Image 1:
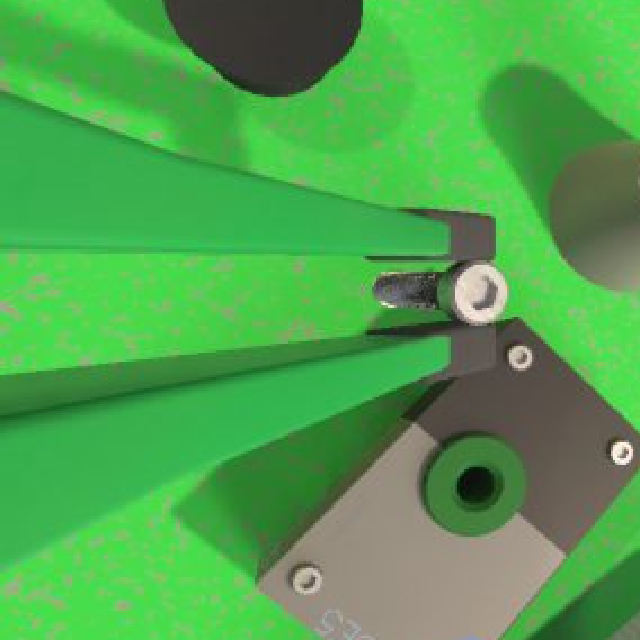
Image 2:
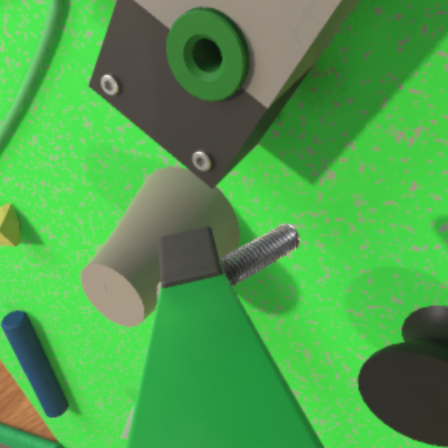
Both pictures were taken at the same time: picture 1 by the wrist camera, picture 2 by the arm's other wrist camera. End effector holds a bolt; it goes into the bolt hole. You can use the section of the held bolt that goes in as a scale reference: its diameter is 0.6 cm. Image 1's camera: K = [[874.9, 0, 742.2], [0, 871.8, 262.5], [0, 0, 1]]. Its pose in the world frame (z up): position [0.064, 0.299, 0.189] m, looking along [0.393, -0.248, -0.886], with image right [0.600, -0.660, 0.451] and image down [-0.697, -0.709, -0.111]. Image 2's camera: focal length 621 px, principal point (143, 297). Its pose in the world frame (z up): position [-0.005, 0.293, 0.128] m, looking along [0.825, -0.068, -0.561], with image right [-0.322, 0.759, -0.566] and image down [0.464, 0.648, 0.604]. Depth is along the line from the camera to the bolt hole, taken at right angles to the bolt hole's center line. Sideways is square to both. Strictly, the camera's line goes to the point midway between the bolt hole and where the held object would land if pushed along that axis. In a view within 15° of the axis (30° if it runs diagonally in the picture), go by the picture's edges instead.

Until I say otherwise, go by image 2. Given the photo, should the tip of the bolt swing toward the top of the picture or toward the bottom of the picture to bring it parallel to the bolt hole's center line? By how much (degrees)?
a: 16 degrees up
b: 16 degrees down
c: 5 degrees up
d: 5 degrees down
a
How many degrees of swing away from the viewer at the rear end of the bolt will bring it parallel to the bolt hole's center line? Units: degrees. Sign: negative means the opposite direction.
-12
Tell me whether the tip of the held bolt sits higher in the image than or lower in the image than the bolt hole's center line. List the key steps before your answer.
Tip at (290, 235), bolt hole at (203, 58)
Gap along the axis ≈ 7.9 mm
Pushed straight in, it lands at (306, 215)
Its miss has a component of 183.7 px toward the bottom of the picture
Scale that way ≈ 4.93 px/mm
Offset = 183.7 / 4.93 = 37.3 mm
Answer: Lower
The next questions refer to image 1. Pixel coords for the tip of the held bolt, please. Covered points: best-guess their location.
(388, 288)
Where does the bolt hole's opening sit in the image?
(477, 485)
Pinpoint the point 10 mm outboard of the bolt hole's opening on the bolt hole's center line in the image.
(488, 492)
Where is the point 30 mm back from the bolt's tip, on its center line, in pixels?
(478, 292)
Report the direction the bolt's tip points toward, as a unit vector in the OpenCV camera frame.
[-0.71, 0.00, 0.70]
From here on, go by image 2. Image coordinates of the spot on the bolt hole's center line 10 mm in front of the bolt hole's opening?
(176, 79)
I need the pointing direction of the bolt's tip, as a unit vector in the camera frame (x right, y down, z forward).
[0.81, -0.45, 0.38]
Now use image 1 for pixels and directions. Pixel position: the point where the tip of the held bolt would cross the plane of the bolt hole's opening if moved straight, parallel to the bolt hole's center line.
(384, 292)
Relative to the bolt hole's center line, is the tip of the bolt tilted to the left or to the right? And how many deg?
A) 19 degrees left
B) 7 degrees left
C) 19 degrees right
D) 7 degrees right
A
